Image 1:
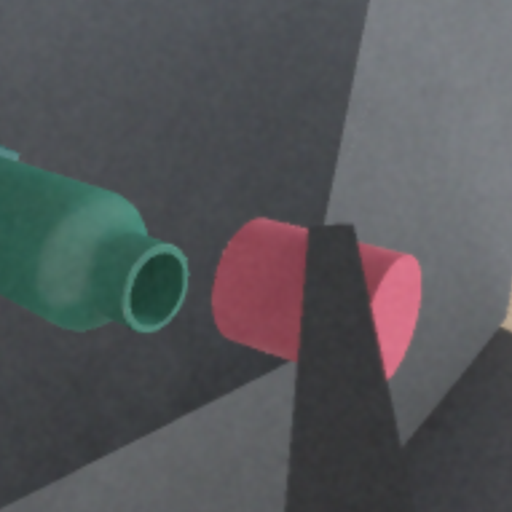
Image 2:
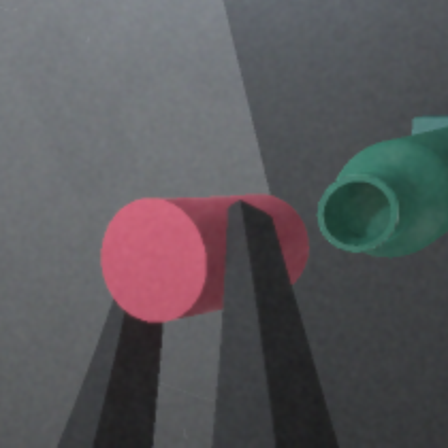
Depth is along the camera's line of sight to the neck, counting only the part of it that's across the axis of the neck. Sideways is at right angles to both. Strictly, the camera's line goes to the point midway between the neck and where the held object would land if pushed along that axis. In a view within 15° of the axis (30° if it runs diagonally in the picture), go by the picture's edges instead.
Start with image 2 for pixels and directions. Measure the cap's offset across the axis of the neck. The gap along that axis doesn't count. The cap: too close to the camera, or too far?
Too far
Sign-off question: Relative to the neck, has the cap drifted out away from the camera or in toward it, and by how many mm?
Out away from the camera, 11.1 mm
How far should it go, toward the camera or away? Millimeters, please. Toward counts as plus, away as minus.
+11.1 mm
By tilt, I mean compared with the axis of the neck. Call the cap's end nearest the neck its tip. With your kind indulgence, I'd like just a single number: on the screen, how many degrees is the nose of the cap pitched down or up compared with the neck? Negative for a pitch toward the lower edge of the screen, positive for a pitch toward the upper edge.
-4°
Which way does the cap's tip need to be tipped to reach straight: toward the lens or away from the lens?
Away from the lens, by 2°.
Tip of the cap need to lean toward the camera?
No
